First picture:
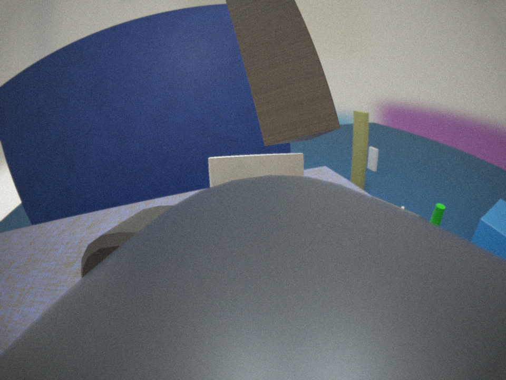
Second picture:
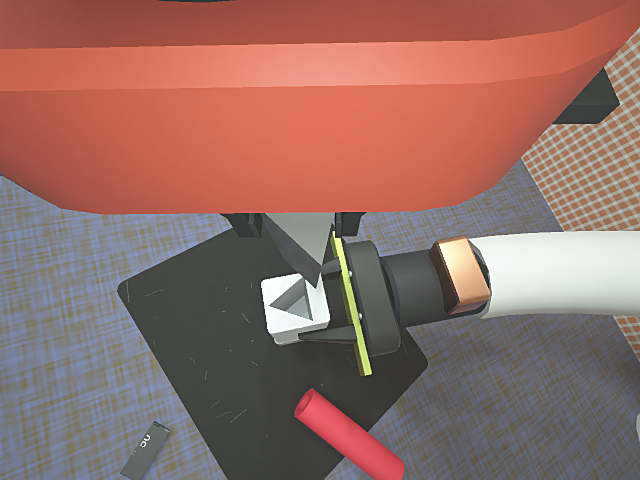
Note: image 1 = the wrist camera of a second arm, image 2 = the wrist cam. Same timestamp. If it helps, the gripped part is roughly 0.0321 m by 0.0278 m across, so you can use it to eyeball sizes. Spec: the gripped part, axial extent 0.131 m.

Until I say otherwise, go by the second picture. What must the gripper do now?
Tilt the gripped part's back end 10.6° toward the top of the picture, pivoting on its tip. Roll it 24.5° anticlockwise, as seen from its back end. Shift the gripped part 9.4 mm to the left and 24.6 mm toward the bottom of the picture. Then push it straight in.
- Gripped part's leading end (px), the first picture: (304, 138)
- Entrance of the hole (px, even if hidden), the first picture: (253, 155)
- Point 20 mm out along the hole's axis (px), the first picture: (251, 115)
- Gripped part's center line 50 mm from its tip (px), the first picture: (276, 41)
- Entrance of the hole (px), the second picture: (295, 300)
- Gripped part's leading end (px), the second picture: (308, 265)
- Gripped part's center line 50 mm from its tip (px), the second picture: (308, 253)
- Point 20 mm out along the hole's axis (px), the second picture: (294, 294)
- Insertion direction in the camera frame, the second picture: [-0.04, 0.38, 0.92]
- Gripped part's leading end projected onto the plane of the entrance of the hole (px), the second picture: (308, 267)
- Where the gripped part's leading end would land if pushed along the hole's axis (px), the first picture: (305, 153)

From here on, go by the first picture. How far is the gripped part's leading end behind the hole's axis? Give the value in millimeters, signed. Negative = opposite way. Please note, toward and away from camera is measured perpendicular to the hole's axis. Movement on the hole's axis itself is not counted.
-10.6

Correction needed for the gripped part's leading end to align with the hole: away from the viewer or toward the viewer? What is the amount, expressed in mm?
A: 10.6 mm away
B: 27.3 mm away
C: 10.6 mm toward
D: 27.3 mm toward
A
